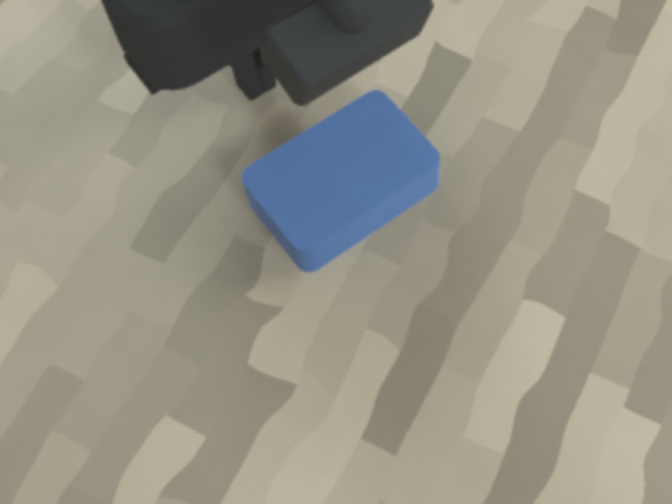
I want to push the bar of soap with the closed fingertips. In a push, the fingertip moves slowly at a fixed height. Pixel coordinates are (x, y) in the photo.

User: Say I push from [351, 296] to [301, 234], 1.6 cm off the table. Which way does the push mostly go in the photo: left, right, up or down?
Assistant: up

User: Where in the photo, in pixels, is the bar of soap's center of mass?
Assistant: [343, 179]

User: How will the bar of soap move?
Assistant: It slides, and turns clockwise by about 15° (seen from above).
